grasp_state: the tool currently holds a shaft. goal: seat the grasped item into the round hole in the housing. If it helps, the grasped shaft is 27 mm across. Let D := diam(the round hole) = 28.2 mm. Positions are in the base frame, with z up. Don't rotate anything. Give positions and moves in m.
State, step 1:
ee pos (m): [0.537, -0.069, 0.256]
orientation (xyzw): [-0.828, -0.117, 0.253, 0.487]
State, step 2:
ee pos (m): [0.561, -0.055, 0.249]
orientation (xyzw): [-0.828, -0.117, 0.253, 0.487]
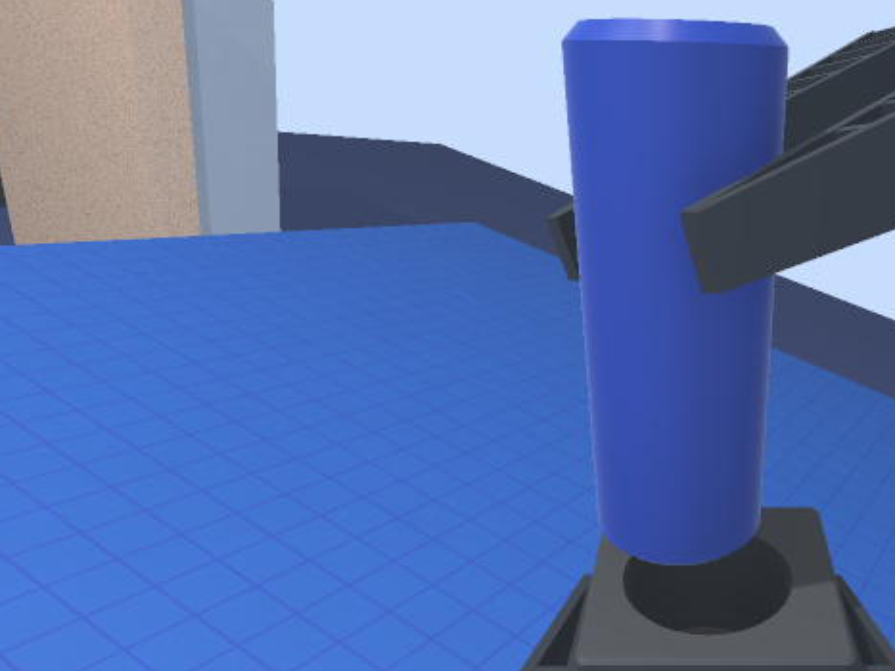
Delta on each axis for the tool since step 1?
[0.024, 0.014, -0.007]
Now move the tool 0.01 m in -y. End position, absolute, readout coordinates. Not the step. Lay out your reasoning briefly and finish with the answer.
Now at [0.561, -0.055, 0.249]
Move by [0.000, -0.010, 0.000]
x: 0.561 + 0.000 = 0.561
y: -0.055 - 0.010 = -0.065
z: 0.249 + 0.000 = 0.249
So: [0.561, -0.065, 0.249]
